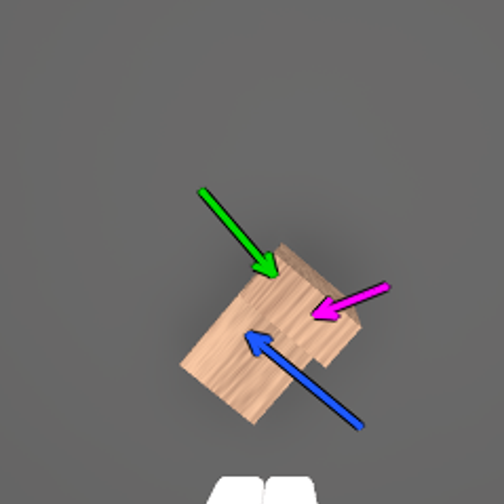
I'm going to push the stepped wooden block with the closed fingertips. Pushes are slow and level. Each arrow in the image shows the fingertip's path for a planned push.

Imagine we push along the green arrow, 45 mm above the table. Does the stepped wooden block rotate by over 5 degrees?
Yes.
